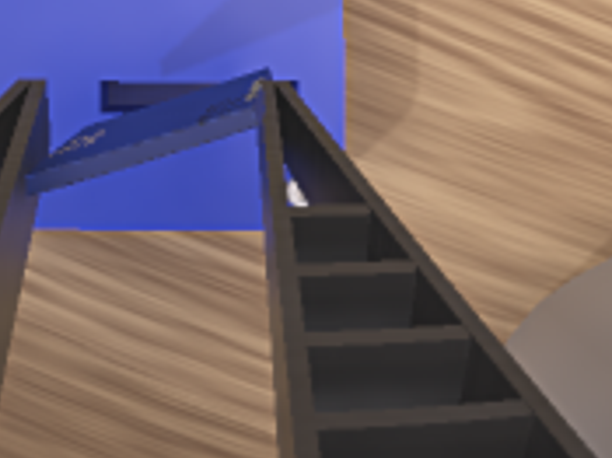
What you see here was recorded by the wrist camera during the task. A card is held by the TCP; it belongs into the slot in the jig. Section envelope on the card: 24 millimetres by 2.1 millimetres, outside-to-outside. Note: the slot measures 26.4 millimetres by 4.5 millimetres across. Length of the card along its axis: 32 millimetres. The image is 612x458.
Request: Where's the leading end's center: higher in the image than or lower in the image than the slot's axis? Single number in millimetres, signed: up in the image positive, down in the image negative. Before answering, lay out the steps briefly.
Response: Leading end at (179, 105), slot at (199, 98)
Gap along the axis ≈ 11.3 mm
Pushed straight in, it lands at (181, 97)
Its miss has a component of 1.1 px up in the image
Scale that way ≈ 7.41 px/mm
Offset = 1.1 / 7.41 = 0.1 mm
So: 0.1

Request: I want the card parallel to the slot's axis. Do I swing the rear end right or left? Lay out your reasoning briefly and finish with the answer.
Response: Leading end at (179, 105)
30 mm back along its center line: (139, 150)
If it were straight, that would be at (171, 134)
The difference has a component of 31.8 px left
At about 10.33 px/mm, that's 31.8 / 10.33 = 3.1 mm
Its rear end leans asin(3.1 / 30) = 6° that way, so its leading end points right
So: right

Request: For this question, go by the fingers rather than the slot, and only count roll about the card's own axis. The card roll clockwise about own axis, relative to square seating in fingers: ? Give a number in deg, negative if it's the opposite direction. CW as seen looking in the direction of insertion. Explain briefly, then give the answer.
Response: Across its leading end, its midline runs from (176, 97) to (182, 113)
Square in the fingers, that would run from (179, 96) to (179, 113)
So it's rolled about 19° counterclockwise
So: -19

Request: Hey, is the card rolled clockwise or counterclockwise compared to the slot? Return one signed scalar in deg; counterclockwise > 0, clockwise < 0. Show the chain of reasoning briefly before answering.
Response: Across its leading end, its midline runs from (176, 97) to (182, 113)
Matched to the slot, that would run from (179, 96) to (179, 113)
So it's rolled about 19° counterclockwise
So: 19
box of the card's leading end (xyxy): [86, 66, 274, 141]
